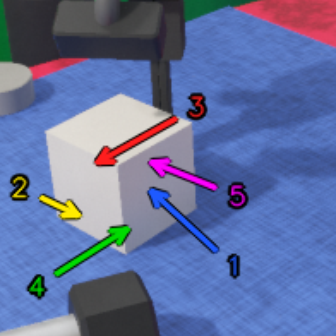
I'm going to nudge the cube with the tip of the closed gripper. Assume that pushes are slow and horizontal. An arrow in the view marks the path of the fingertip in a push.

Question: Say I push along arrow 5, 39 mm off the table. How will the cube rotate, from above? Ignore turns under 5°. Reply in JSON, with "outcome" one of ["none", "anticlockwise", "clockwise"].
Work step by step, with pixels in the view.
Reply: The push goes from (214, 187) to (152, 162).
In the view, it goes mostly left.
The center of mass is at (122, 171). Projected to the push's height, it's at (121, 161).
The push's line passes above the center of mass.
Pushing left, above the center of mass, turns it counterclockwise.
Answer: {"outcome": "anticlockwise"}
